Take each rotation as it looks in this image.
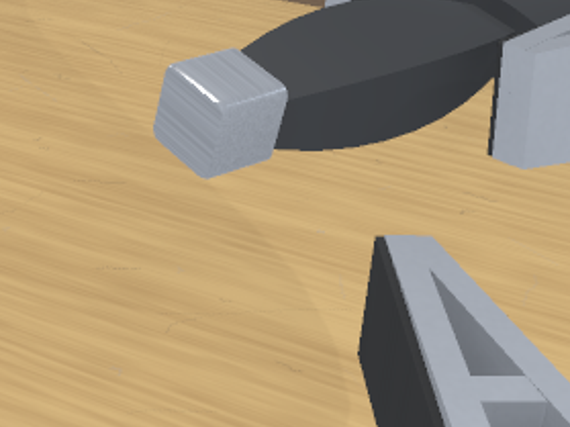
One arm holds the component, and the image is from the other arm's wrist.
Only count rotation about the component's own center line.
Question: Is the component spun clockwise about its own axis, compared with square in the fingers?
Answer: Yes
